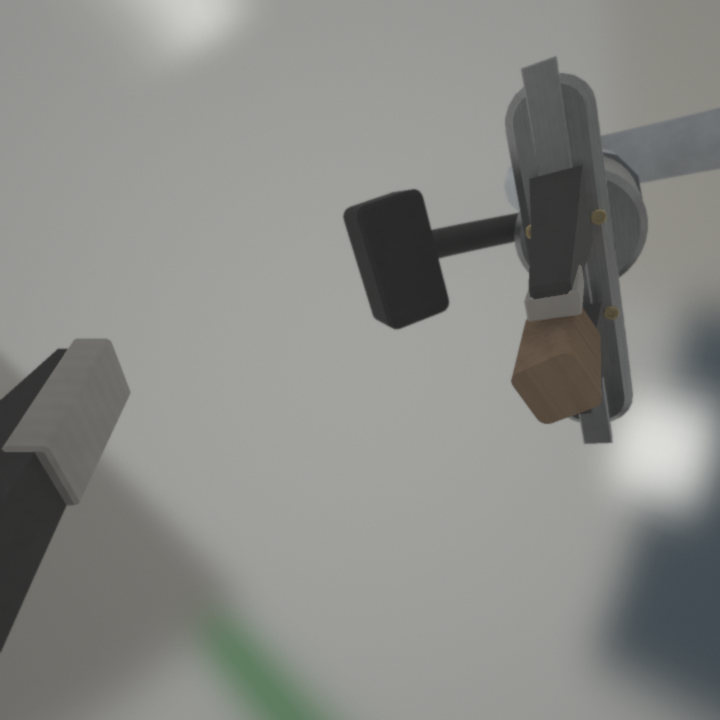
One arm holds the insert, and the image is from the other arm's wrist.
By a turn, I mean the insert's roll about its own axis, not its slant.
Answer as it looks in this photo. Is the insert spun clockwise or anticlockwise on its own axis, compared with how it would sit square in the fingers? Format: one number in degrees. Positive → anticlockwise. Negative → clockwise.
21

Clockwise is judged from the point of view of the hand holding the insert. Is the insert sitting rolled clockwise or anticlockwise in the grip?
Clockwise
